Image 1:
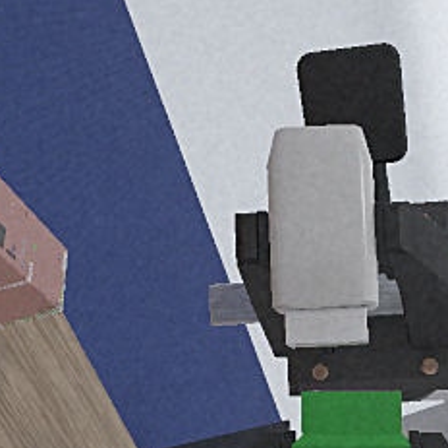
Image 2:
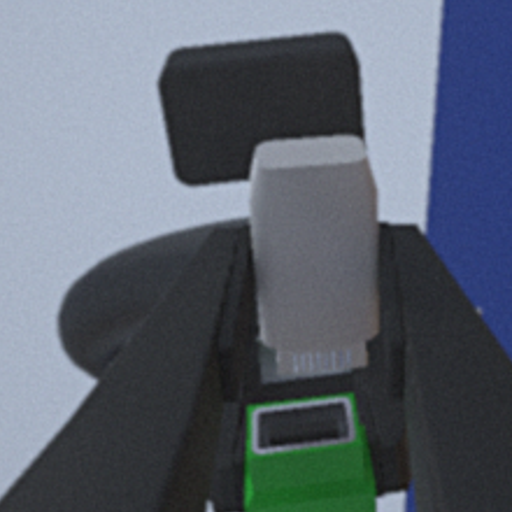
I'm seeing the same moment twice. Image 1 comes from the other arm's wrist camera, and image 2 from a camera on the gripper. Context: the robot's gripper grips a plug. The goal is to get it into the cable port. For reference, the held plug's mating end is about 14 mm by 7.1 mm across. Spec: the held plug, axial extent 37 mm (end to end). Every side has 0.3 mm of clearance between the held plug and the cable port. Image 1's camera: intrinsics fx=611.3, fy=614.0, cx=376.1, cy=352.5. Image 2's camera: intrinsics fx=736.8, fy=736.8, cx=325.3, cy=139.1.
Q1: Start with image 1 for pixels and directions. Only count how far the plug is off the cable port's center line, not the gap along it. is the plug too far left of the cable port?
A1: yes
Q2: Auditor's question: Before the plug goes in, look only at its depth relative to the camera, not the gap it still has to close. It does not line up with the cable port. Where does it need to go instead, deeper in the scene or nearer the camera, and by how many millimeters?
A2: Deeper in the scene, 5.7 mm
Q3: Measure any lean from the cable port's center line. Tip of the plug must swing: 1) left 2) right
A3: 1
